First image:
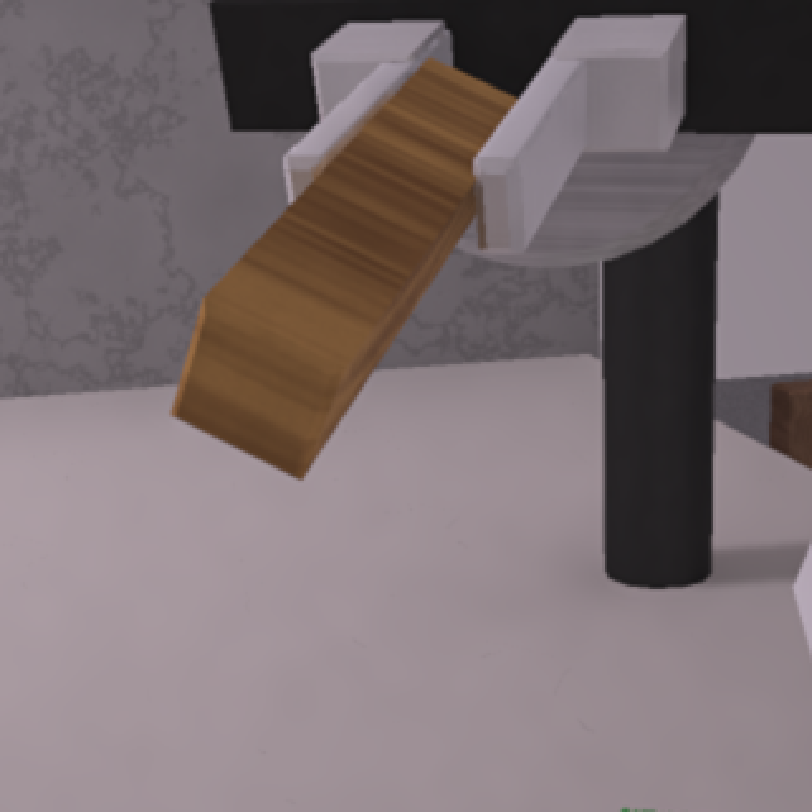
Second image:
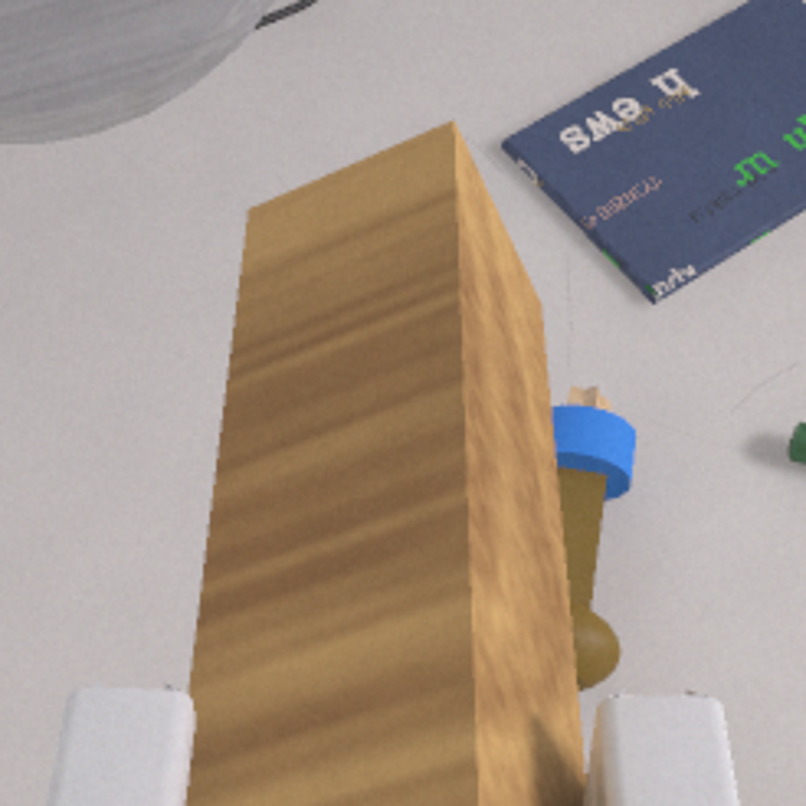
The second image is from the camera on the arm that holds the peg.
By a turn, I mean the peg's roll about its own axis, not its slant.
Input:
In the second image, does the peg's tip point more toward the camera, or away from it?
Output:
away
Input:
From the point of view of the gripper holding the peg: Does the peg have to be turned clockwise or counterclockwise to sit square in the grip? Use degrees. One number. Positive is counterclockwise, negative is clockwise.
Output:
-26
